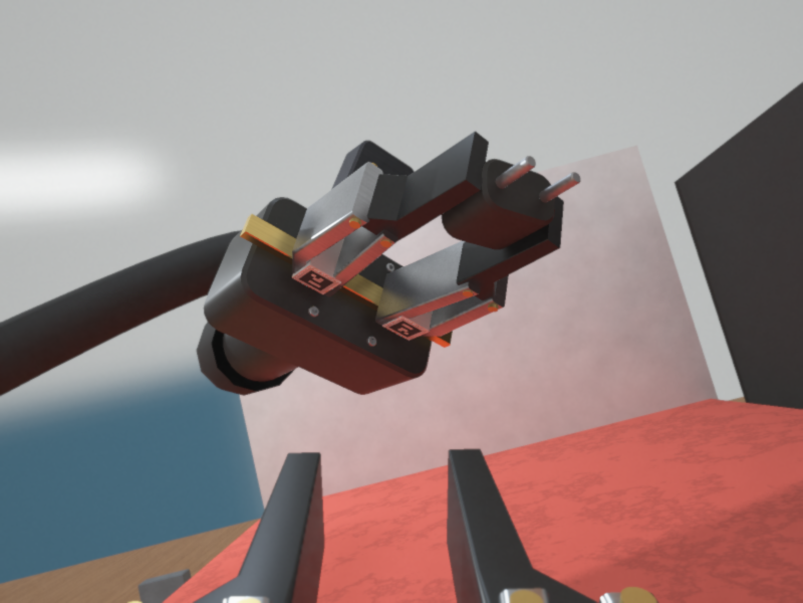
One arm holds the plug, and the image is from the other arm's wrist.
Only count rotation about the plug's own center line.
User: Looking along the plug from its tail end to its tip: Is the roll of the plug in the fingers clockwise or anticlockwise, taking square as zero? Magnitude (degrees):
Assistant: clockwise, 14 deg
